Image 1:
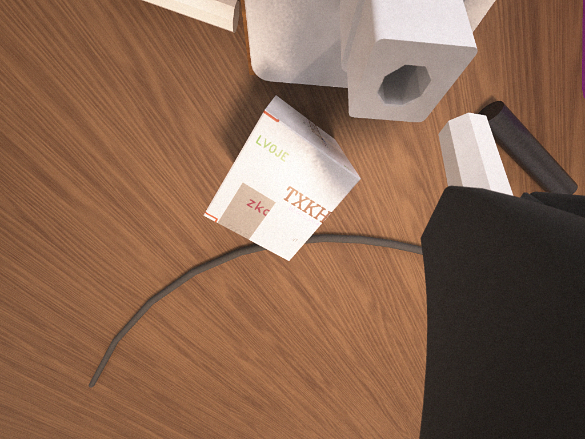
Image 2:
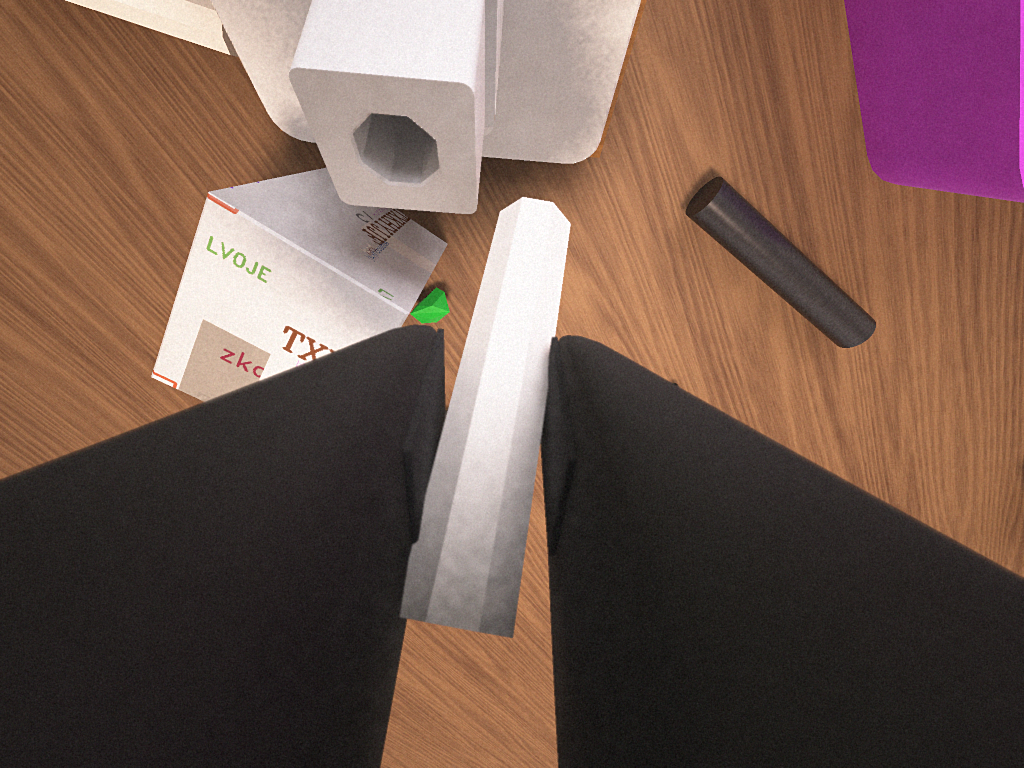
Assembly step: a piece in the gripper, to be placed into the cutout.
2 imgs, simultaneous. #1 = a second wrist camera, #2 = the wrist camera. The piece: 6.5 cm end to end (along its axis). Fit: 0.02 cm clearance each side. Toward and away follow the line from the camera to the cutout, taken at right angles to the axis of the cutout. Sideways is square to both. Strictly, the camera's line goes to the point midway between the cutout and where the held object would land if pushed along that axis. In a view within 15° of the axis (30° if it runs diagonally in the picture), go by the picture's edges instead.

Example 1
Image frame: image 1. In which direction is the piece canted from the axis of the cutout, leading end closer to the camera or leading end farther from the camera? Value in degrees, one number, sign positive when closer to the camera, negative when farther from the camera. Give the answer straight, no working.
-11.8
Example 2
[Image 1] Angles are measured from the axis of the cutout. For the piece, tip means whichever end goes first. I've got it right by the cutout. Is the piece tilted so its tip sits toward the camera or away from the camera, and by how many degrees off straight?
Tip away from the camera, 11.8°
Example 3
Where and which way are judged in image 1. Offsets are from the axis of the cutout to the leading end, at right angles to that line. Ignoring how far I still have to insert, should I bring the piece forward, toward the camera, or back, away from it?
I should bring it forward.
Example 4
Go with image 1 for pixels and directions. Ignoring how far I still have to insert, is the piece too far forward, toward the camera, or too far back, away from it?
It's too far back.
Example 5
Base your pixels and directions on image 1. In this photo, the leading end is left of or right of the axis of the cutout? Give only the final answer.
right
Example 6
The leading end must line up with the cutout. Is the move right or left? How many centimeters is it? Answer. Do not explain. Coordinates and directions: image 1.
1.28 cm left
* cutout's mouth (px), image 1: (403, 87)
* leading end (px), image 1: (462, 131)
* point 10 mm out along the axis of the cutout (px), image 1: (407, 115)
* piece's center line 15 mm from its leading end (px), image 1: (471, 166)
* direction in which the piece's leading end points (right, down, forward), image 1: [0.16, -0.86, 0.49]
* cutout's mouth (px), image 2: (397, 153)
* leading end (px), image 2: (533, 229)
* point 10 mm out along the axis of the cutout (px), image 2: (388, 201)
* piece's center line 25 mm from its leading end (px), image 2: (511, 338)
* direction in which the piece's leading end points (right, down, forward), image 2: [0.16, -0.86, 0.49]
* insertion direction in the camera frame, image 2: [0.05, -0.94, 0.34]
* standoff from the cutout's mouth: 0.50 cm
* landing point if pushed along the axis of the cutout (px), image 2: (534, 207)
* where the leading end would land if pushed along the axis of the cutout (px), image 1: (460, 118)
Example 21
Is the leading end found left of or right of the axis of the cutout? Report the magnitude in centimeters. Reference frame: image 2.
2.46 cm right
